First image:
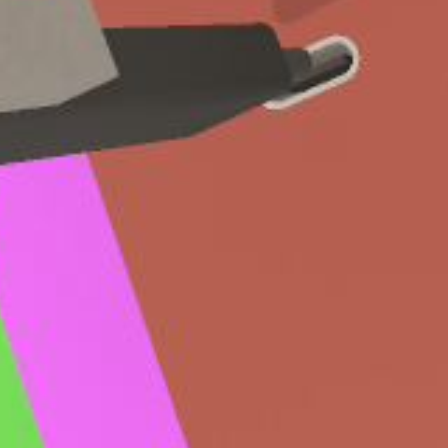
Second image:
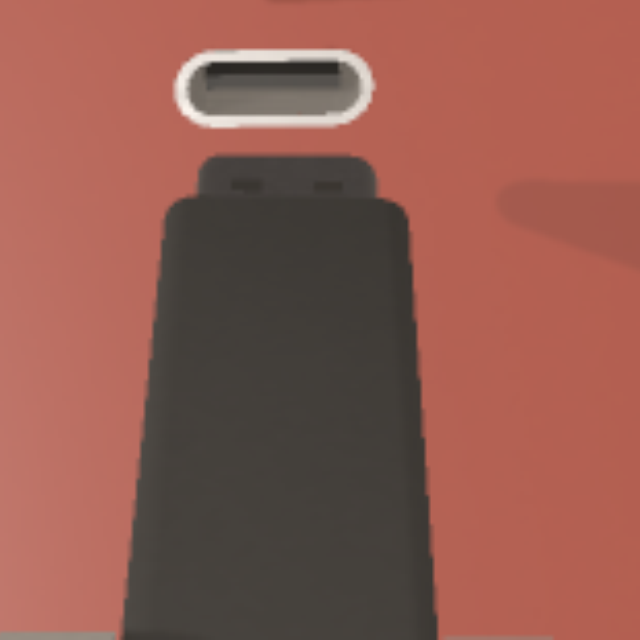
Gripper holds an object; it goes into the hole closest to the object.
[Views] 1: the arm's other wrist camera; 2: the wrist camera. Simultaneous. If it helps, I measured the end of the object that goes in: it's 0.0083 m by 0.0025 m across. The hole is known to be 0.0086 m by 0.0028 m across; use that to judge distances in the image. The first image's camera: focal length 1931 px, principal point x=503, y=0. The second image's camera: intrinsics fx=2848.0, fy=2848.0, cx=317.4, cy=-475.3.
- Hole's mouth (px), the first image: x=306, y=72
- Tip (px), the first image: x=268, y=76
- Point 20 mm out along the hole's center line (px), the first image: x=205, y=61
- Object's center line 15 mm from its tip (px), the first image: x=177, y=85
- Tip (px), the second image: x=287, y=177
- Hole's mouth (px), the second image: x=274, y=87
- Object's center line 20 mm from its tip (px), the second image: x=283, y=413
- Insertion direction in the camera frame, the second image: [-0.08, -0.19, 0.98]
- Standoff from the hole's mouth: 9 mm
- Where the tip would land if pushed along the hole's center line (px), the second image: x=275, y=102
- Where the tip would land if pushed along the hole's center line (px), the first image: x=310, y=80
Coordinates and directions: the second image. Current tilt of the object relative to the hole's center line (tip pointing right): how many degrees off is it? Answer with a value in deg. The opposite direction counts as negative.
+5
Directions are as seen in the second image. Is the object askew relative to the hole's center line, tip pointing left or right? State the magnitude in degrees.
Right, 5°
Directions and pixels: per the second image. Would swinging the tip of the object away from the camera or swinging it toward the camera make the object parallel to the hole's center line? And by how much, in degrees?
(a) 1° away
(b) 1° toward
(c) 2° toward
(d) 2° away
d
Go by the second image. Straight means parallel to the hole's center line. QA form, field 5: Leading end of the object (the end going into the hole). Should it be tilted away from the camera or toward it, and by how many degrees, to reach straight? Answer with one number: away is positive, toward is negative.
2°
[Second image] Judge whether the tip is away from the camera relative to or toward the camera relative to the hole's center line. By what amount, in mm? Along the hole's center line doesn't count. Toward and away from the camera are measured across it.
Away, 1 mm
